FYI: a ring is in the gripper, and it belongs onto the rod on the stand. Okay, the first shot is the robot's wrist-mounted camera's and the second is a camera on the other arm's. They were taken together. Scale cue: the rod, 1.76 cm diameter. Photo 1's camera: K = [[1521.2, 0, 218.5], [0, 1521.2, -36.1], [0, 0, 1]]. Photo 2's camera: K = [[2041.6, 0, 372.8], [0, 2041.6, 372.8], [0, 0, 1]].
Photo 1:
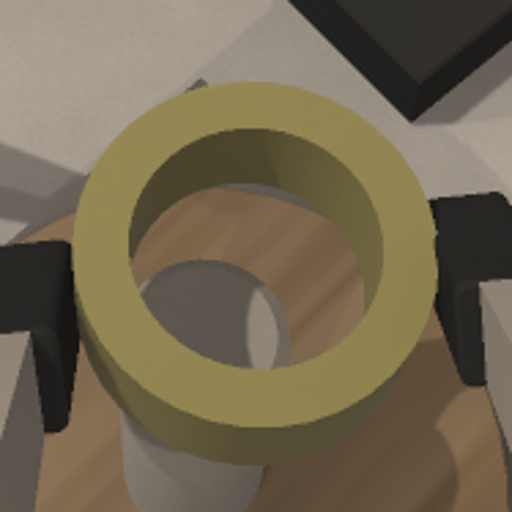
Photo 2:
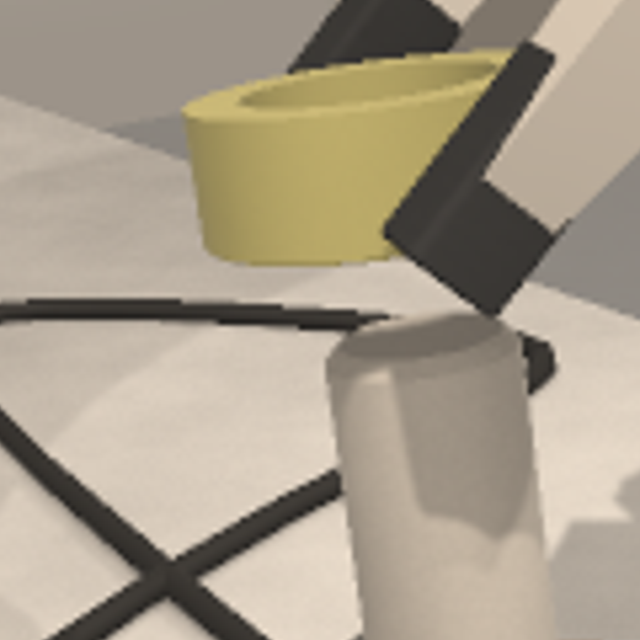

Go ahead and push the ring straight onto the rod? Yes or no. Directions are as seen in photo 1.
No. Shift the ring 4 mm to the left. Then guide it straight on.
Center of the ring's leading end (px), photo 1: (246, 292)
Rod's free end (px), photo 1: (204, 336)
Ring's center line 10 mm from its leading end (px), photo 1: (254, 252)
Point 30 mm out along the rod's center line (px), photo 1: (216, 214)
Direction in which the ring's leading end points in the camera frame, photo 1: [-0.06, 0.54, 0.84]
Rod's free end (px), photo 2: (420, 334)
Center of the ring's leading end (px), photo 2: (387, 221)
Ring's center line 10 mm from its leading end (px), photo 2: (372, 109)
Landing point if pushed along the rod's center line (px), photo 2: (401, 327)
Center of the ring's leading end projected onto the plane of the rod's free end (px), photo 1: (241, 327)
